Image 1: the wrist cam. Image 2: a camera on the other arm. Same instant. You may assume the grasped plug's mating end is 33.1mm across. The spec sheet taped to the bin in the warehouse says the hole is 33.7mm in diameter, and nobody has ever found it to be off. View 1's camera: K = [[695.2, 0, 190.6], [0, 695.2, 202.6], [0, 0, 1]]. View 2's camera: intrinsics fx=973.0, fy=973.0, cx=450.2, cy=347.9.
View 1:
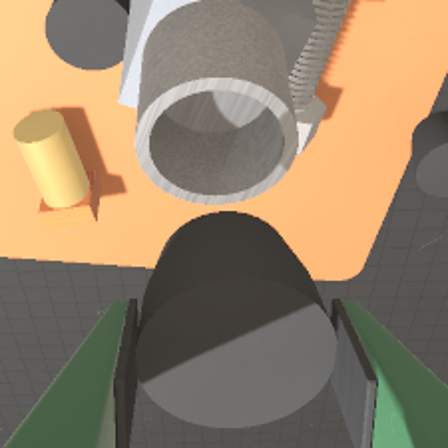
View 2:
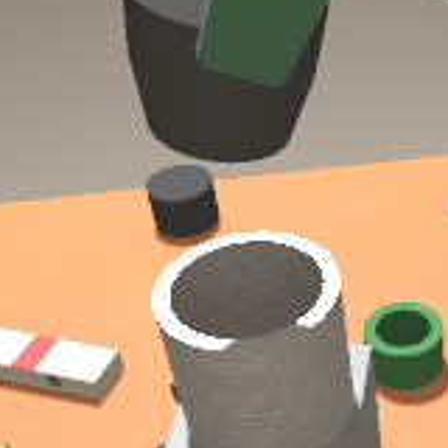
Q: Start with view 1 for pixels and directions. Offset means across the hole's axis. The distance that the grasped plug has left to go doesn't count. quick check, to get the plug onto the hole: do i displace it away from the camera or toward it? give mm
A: away from the camera, 1 mm
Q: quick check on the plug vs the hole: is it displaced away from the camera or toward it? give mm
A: toward the camera, 1 mm
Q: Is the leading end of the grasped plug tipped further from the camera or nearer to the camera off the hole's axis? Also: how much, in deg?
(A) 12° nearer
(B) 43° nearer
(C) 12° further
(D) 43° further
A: C
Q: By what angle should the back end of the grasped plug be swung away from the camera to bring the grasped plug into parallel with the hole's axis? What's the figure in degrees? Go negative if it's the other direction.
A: 12
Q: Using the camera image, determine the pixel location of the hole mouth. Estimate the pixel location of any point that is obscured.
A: (216, 146)
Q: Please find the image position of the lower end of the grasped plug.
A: (224, 266)
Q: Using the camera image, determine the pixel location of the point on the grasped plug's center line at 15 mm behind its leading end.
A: (230, 313)
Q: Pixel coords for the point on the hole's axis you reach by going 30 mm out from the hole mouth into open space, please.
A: (220, 233)
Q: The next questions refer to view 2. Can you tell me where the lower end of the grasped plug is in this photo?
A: (220, 124)
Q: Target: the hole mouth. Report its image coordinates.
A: (247, 287)
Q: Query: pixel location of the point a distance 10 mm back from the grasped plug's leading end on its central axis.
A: (223, 76)
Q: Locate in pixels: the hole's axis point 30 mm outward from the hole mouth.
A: (223, 169)
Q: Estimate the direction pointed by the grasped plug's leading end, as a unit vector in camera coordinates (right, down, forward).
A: [-0.20, 0.73, 0.65]
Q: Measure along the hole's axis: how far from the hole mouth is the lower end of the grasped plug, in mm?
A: 40 mm
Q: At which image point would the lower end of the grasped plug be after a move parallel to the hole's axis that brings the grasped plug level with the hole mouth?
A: (252, 287)
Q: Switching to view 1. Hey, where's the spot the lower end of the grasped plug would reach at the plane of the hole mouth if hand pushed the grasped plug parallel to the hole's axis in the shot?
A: (218, 142)
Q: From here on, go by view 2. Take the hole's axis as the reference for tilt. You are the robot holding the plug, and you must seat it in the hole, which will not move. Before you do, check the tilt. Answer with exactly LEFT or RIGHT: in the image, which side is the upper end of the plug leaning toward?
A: RIGHT
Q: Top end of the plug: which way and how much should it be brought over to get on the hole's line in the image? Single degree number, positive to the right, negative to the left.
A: -12°
